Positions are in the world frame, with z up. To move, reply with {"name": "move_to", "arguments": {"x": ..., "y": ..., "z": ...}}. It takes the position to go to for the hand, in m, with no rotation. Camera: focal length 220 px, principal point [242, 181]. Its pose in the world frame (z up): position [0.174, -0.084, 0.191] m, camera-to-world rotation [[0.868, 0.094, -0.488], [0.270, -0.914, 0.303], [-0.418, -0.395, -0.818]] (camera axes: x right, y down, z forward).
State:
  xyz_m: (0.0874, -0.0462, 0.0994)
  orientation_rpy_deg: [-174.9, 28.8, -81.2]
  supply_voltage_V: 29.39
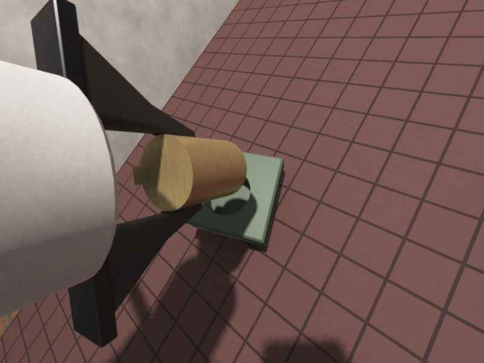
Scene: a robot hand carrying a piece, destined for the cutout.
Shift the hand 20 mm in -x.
{"name": "move_to", "arguments": {"x": 0.0674, "y": -0.0462, "z": 0.0994}}
